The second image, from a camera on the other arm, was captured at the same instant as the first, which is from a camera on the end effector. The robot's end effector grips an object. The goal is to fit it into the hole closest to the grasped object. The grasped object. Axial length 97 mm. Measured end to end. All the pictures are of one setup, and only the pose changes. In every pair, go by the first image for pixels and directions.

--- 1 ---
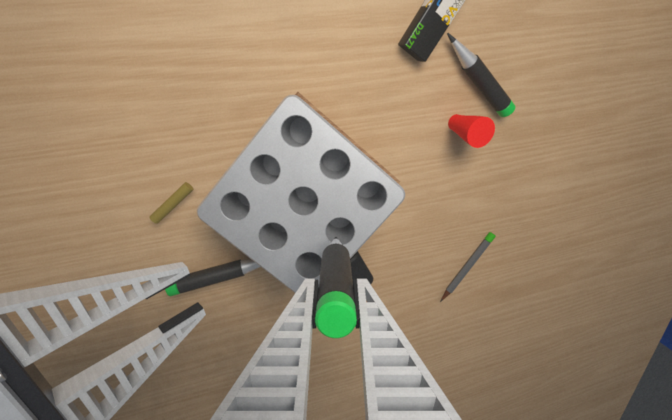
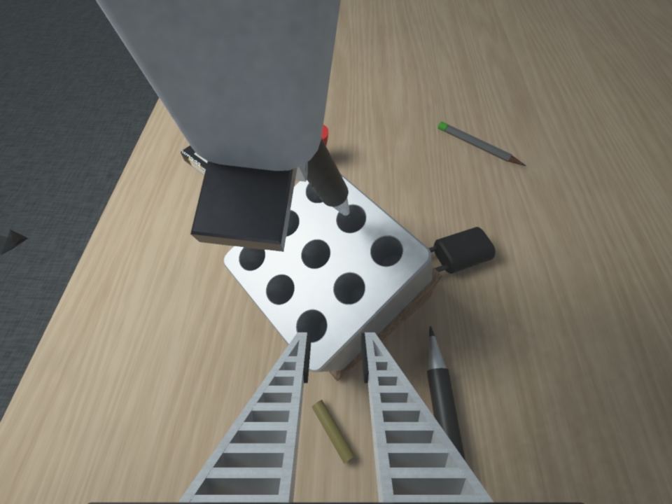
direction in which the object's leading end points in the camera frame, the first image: [0.00, -0.21, 0.98]
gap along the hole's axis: 9.4 mm

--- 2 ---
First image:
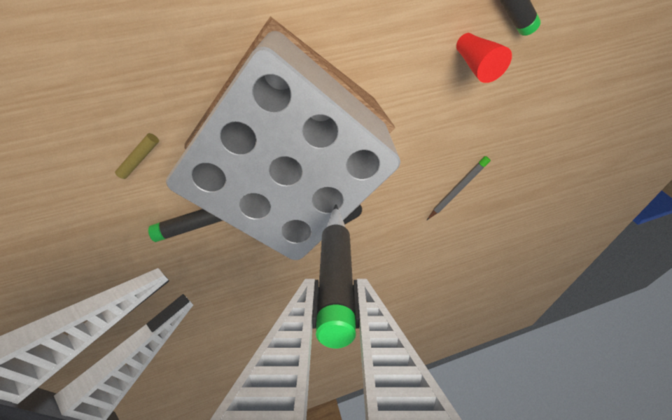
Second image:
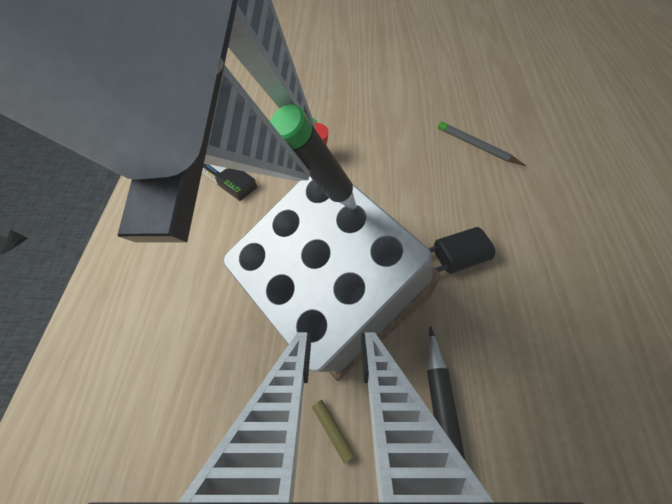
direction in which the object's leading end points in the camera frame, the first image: [0.00, -0.50, 0.87]
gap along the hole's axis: 0.5 mm
